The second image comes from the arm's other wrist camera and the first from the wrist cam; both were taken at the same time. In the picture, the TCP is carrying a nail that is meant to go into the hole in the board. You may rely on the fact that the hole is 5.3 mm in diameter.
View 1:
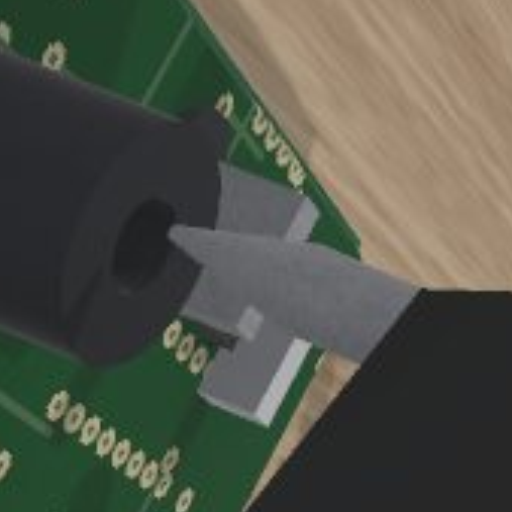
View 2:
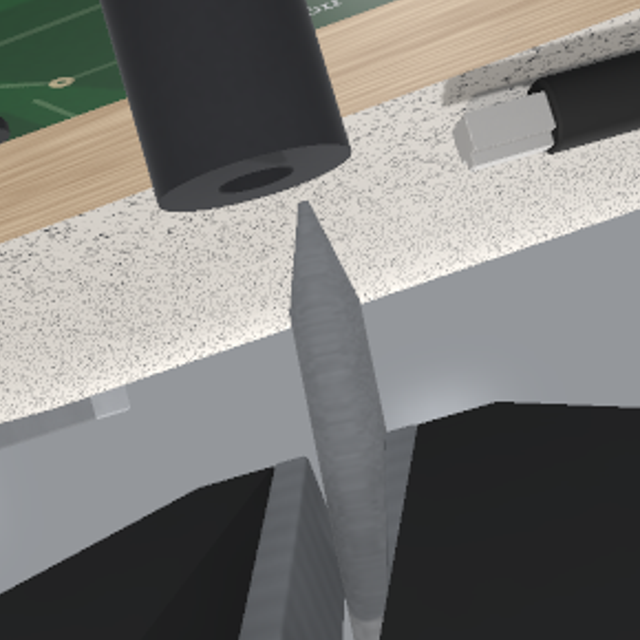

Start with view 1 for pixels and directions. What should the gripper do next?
Swing the nail's rear end 5° nearer to the camera, pivoting on its leading end. Move the nail 1.2 mm toward the bottom of the picture and 2.3 mm further from the camera. Then guide it straight in.

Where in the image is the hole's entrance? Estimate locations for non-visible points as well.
(144, 245)

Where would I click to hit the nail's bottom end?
(172, 231)

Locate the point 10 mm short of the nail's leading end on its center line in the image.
(358, 312)

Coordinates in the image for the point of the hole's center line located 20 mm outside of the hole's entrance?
(504, 389)

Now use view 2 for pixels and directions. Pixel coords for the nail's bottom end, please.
(303, 201)

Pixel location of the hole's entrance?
(256, 180)

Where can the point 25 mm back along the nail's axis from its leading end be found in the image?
(380, 582)

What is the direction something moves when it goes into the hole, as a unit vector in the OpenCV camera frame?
[-0.29, -0.95, 0.09]

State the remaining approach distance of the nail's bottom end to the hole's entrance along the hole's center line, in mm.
2.2 mm

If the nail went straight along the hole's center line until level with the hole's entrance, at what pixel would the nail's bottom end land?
(293, 169)

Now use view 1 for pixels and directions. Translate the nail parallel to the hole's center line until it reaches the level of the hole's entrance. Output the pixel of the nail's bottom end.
(131, 215)

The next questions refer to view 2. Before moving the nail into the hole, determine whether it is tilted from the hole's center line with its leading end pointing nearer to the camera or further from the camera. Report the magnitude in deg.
0°
